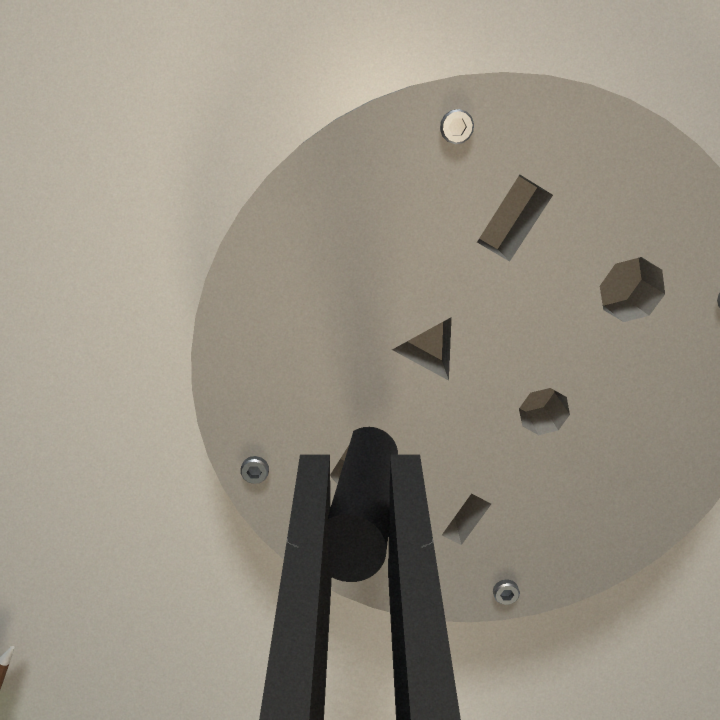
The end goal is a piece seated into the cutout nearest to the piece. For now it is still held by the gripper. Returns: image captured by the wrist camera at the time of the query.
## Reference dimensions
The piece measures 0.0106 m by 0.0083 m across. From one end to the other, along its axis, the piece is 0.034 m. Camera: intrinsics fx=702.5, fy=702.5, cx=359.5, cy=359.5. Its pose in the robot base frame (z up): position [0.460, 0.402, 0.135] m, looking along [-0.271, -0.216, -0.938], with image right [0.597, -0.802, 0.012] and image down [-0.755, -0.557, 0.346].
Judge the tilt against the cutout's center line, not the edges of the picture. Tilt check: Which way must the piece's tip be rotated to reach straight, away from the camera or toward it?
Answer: The tip must be rotated 5° toward the camera.

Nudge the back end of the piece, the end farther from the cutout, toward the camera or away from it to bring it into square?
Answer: Away from it

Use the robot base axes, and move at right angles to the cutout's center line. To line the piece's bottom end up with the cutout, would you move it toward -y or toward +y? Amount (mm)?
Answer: -y, 1 mm

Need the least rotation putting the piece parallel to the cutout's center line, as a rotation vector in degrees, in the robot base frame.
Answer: [8, 0, 0]

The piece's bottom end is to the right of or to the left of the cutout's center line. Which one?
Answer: right

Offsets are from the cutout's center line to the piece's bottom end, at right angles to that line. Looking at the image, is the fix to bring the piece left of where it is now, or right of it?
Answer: The fix is to bring it left.

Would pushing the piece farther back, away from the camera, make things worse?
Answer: No

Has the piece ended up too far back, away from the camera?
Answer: No

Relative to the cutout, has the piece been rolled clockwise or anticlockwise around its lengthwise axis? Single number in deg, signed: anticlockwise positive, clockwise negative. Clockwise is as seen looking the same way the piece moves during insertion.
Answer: 30

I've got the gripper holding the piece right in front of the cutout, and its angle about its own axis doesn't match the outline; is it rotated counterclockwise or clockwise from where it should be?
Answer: It's rotated 30° counterclockwise from where it should be.

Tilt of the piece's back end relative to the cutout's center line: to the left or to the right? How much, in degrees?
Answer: left, 6°

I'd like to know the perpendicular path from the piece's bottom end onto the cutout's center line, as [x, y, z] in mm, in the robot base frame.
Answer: [-5.4, -1.1, 0.0]

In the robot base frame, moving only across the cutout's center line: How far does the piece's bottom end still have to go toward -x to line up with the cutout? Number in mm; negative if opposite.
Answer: 5
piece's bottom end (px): (369, 453)
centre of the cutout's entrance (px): (356, 464)
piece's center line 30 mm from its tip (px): (351, 535)
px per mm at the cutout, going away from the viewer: 4.5
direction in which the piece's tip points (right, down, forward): [0.10, -0.27, 0.96]
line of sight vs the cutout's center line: 29°
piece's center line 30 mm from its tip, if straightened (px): (374, 550)
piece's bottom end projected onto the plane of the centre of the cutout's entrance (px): (368, 441)
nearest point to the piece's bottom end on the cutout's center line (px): (356, 476)
